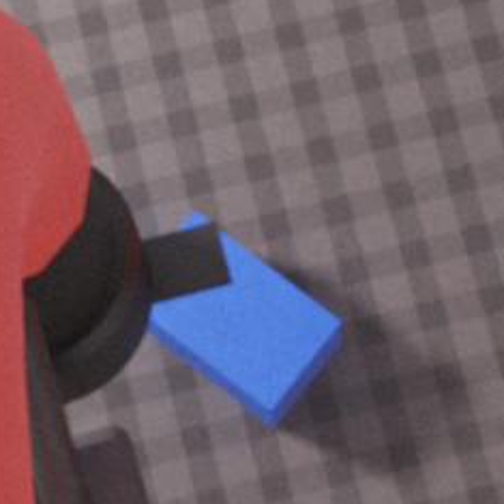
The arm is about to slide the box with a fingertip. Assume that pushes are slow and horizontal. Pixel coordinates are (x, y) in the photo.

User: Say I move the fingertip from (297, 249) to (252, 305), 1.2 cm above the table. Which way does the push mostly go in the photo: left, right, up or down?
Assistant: down

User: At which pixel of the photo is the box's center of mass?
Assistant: (234, 321)

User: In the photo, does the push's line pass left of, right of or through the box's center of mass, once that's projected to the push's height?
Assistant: Through it

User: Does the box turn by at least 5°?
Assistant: No
